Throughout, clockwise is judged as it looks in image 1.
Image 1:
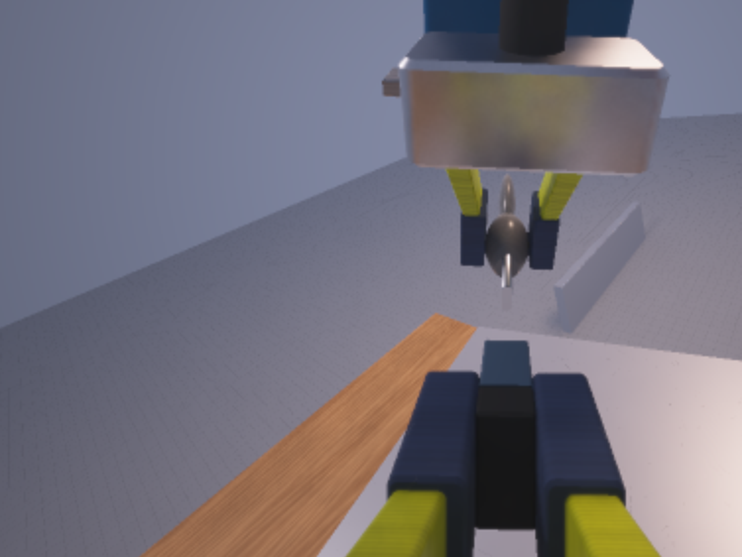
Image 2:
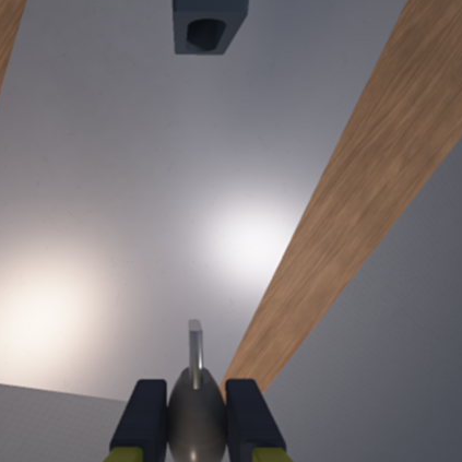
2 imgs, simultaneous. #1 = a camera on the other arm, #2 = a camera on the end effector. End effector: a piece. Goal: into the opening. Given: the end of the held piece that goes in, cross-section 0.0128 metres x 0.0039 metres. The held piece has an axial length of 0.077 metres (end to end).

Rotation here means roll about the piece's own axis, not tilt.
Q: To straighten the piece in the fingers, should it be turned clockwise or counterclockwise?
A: Clockwise
